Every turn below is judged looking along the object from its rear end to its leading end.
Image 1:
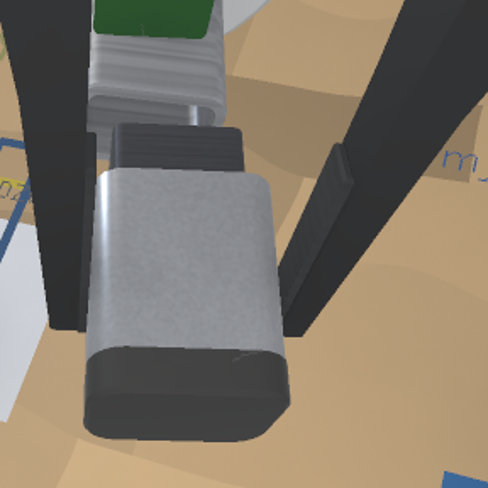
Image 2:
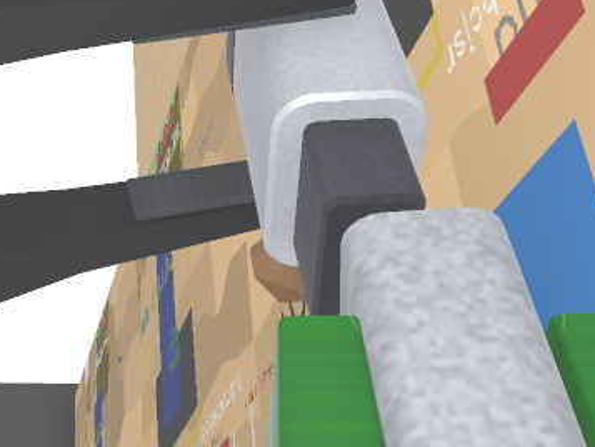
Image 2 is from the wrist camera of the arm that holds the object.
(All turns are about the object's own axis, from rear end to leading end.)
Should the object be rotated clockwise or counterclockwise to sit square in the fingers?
Clockwise
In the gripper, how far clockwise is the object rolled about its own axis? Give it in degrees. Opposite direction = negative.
-5
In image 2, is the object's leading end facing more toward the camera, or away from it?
Away
